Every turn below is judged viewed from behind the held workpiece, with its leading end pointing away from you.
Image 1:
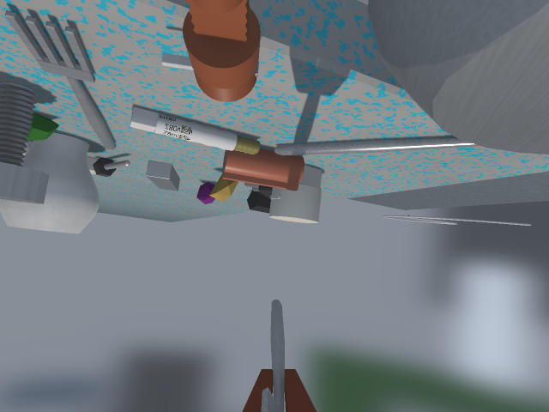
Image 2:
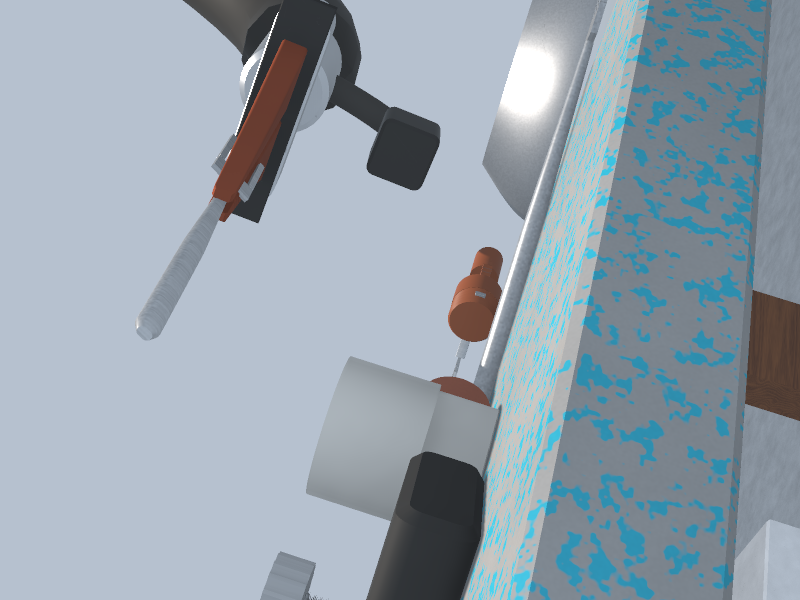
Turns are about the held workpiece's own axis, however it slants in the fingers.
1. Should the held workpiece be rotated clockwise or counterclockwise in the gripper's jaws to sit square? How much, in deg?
Clockwise, 28 degrees
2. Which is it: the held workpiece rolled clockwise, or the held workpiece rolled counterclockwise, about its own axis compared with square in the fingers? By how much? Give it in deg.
Counterclockwise, 28 degrees
